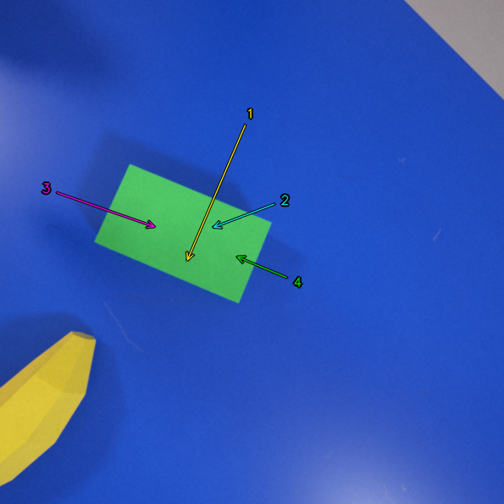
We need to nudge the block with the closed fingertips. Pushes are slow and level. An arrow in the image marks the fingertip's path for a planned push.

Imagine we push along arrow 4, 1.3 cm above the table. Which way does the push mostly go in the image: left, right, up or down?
left

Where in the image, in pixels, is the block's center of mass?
(184, 235)

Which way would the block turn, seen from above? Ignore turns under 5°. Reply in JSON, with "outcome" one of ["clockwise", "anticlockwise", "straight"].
{"outcome": "straight"}
